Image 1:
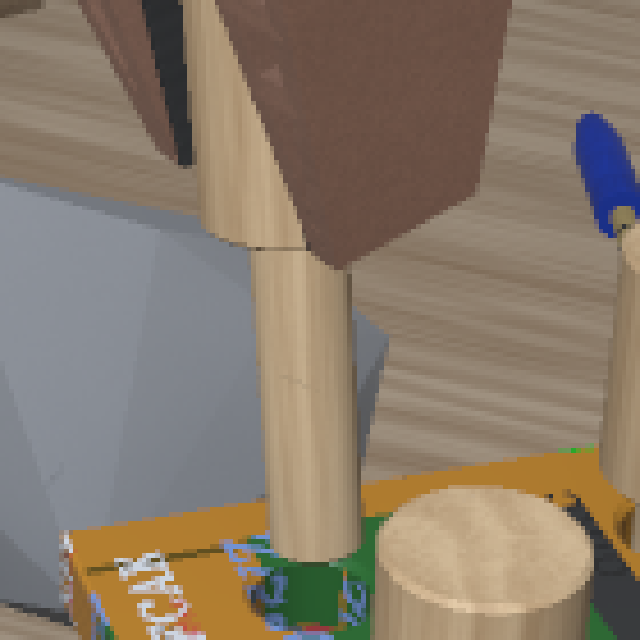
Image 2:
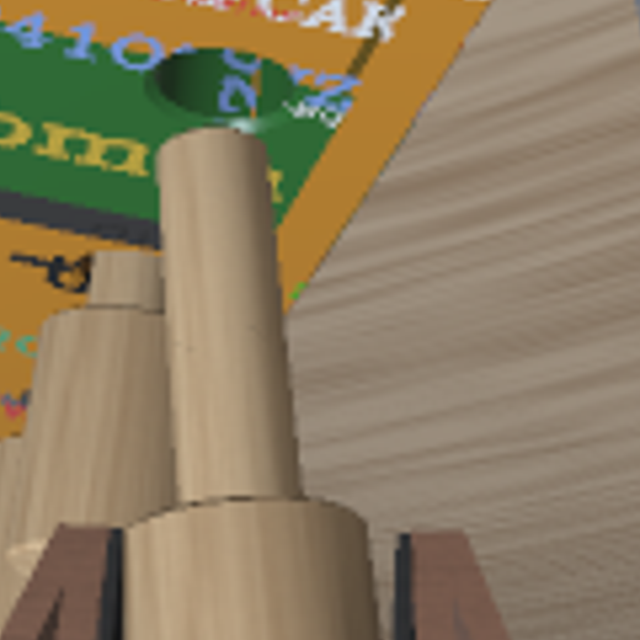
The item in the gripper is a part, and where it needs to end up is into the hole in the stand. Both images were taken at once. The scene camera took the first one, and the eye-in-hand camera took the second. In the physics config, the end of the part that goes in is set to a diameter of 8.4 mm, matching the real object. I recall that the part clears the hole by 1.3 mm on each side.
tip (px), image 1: [317, 545]
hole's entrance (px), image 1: [312, 591]
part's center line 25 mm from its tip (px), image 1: [301, 283]
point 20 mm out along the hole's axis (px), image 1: [319, 403]
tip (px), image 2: [212, 150]
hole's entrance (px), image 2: [224, 92]
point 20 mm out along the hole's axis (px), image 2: [201, 321]
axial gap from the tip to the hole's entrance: 5.4 mm
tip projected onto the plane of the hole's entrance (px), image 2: [218, 91]
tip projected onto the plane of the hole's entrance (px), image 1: [315, 594]
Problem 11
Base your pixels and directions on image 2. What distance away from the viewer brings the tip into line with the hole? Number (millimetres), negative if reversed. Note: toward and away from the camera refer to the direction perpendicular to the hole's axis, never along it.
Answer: 0.0
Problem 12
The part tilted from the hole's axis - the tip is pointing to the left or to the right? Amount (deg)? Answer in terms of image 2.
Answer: left, 8°
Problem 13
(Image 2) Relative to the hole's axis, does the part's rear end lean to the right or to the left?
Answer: right
